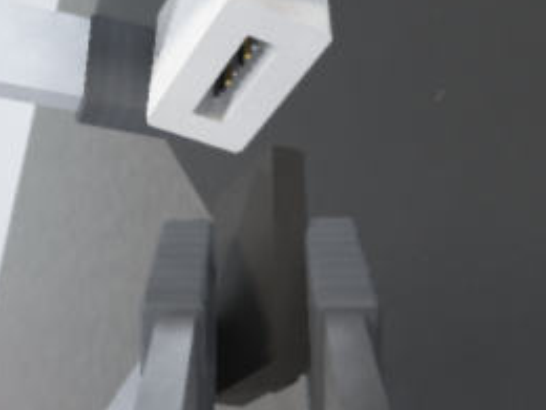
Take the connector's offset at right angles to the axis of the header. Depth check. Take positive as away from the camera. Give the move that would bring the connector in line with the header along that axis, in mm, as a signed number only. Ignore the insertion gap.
-2
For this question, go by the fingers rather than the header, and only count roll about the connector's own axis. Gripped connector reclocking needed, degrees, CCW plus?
+27°
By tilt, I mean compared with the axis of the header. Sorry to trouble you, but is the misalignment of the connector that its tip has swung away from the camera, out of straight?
No
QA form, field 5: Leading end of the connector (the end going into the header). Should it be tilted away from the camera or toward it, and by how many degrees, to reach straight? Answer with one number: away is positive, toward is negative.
9°
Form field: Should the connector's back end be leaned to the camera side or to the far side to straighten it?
The back end should be leaned 9° to the camera side.
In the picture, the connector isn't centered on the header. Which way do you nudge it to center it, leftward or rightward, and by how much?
Leftward, 3 mm
